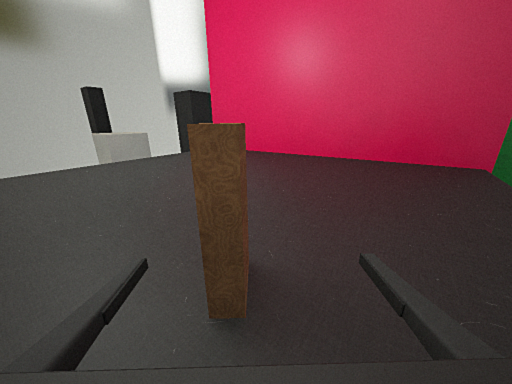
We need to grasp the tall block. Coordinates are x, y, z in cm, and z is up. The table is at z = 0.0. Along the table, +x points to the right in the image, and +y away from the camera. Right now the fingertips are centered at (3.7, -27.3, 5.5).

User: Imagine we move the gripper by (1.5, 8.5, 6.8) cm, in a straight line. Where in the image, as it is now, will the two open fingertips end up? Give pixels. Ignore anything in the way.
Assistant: (210, 103) and (337, 102)

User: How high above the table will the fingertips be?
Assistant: 12.4 cm

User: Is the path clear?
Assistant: No.
